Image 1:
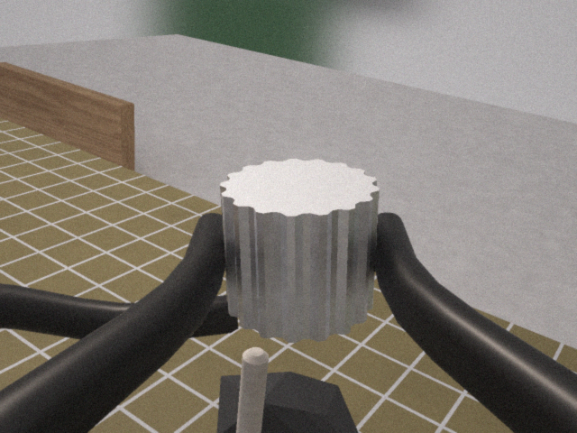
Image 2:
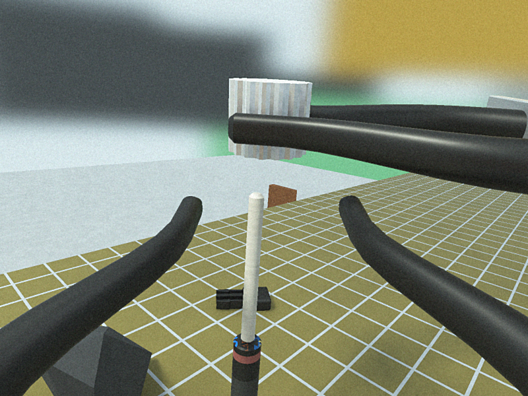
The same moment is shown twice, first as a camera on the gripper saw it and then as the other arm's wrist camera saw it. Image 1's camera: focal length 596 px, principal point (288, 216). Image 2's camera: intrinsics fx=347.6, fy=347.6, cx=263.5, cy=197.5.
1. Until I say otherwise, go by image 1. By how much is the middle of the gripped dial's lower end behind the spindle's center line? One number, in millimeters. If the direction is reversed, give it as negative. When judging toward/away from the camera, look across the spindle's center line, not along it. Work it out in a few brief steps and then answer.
Image 1: lower end at (299, 299), spindle at (256, 351)
Image 2: lower end at (267, 150), spindle at (256, 193)
Let g be the gap along the axis, d the offset away from image 1's camera, and s the offset to the right in image 1
s ≈ 7.5 mm
In image 1 it looks 10.5 mm out along the axis: 0.8 g + 0.6 d - 0.02 s = 10.5
In image 2 it looks 2.7 mm across the axis (right is positive): -0.99 d + 0.17 s = 2.7
Solving: g = 14.4 mm, d = -1.4 mm
Final answer: -1.4
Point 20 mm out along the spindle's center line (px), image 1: (264, 266)
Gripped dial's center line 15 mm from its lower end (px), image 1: (299, 229)
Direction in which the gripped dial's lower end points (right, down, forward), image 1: [0.01, 0.91, 0.41]
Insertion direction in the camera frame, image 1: [-0.10, 0.91, 0.41]
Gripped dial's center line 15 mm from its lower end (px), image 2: (269, 107)
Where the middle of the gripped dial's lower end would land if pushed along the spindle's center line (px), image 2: (264, 189)
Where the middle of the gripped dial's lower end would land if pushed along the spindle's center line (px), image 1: (292, 359)
